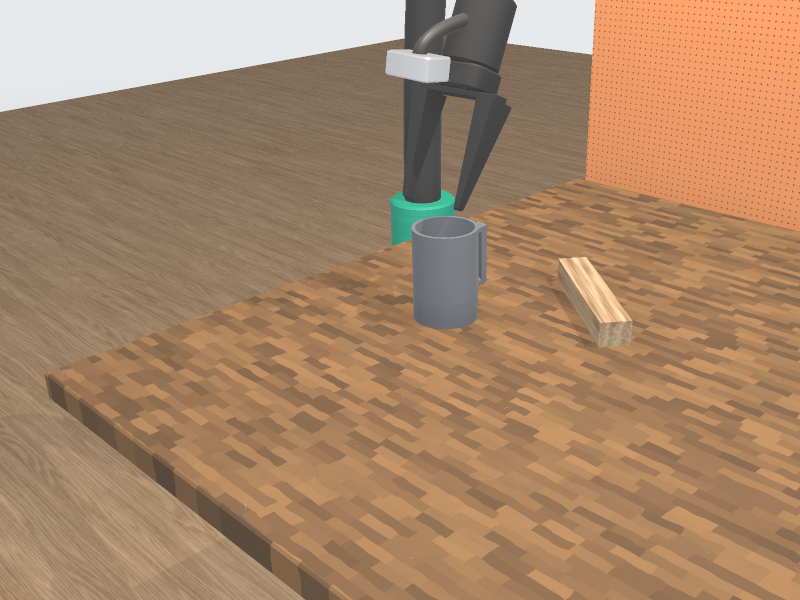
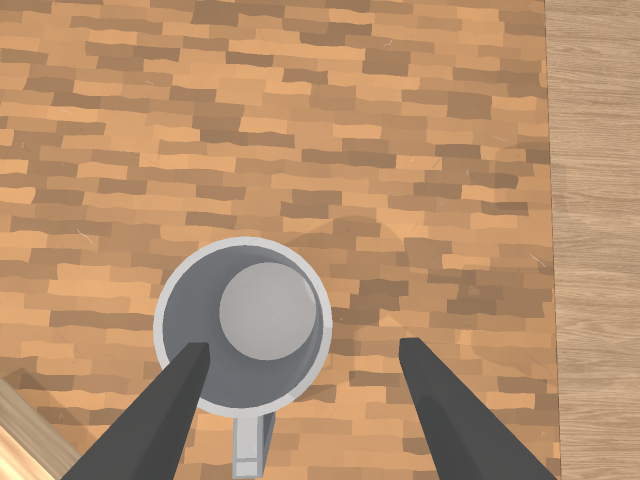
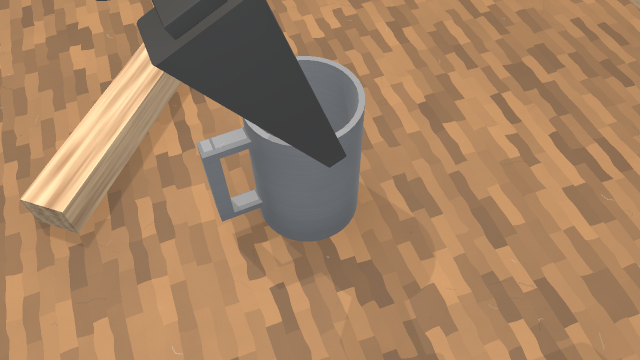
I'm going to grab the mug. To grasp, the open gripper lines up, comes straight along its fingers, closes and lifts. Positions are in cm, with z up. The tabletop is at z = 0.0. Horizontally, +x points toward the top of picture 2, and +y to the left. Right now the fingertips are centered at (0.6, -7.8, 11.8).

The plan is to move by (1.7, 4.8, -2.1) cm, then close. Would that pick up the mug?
Yes

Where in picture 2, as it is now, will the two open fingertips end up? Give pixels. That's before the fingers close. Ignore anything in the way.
(100, 300) and (265, 297)

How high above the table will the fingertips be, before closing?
9.7 cm

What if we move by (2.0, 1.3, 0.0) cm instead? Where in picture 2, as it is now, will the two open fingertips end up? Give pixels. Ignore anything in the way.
(172, 291) and (360, 288)

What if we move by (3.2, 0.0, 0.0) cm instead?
(213, 256) and (396, 254)
